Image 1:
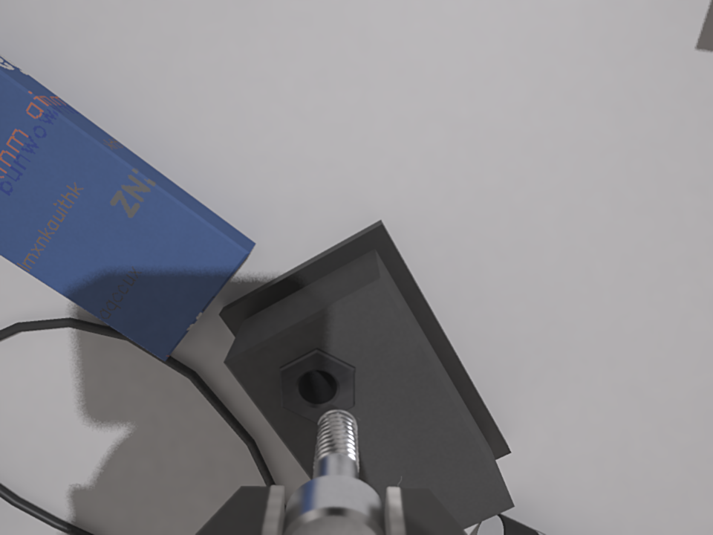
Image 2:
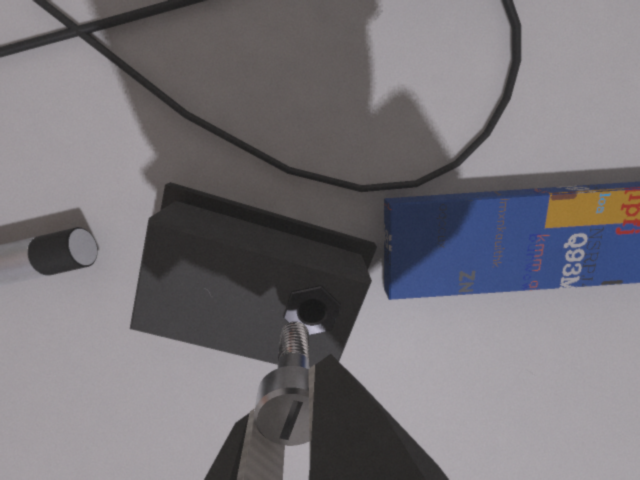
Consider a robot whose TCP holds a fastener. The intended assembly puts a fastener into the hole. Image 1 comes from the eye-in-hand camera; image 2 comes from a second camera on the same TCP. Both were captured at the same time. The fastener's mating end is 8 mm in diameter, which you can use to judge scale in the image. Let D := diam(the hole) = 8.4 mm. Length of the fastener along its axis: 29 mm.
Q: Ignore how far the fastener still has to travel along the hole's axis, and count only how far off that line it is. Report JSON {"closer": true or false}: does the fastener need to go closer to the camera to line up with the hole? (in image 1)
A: {"closer": true}
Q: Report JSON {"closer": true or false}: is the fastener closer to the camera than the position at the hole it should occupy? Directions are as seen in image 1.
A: {"closer": false}
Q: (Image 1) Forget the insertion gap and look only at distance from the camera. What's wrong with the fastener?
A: Too far from the camera.
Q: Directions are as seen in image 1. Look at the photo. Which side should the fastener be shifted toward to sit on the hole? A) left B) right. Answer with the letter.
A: A
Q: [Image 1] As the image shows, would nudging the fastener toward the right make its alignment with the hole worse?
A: Yes
